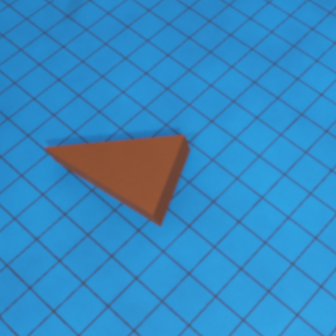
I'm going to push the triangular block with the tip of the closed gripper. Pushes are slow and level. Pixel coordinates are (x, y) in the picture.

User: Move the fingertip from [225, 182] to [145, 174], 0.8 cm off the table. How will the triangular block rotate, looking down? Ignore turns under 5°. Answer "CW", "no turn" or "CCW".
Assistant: no turn
